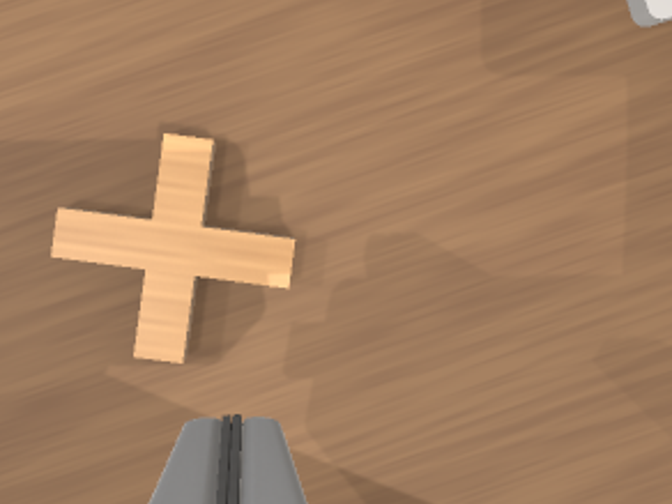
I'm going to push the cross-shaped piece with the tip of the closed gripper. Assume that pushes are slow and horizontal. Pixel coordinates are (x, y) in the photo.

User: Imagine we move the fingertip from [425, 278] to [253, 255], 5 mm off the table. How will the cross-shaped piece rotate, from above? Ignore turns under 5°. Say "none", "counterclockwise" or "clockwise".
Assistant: none

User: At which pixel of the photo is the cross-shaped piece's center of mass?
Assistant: [175, 246]

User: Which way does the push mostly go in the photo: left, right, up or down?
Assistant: left
